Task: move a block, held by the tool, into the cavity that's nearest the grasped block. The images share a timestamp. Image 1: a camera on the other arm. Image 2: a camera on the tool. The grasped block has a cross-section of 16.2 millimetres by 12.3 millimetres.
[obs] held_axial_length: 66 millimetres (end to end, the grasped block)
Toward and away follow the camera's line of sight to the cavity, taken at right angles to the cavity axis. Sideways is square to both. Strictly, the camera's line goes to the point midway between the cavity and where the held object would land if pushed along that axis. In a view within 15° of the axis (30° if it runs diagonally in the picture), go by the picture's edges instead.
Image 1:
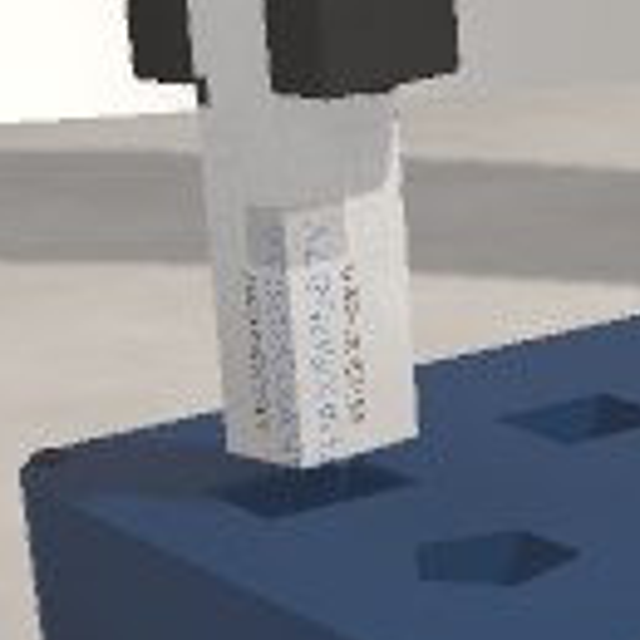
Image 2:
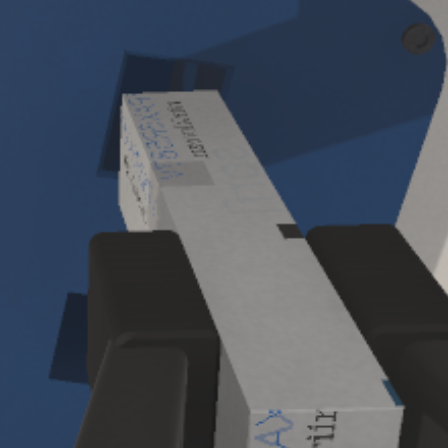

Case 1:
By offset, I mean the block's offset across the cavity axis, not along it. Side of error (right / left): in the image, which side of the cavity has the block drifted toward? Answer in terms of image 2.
Left

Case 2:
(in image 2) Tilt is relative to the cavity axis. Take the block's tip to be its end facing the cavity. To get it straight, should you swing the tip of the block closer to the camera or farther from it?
farther

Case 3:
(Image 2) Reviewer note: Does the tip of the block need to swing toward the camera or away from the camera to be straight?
The tip needs to swing 2° away from the camera.

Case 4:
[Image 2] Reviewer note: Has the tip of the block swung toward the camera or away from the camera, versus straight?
The tip has swung 2° toward the camera.

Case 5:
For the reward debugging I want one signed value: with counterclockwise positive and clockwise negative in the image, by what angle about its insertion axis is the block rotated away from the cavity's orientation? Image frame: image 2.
11°

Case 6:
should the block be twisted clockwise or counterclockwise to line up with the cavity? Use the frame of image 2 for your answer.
clockwise

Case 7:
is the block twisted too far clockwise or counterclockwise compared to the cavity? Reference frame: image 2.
counterclockwise

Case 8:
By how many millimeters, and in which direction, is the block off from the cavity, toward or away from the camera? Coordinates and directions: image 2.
1.6 mm away from the camera

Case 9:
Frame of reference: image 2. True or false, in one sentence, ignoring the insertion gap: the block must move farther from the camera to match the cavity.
False, it must not move farther from the camera.

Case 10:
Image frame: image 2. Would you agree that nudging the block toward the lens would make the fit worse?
No
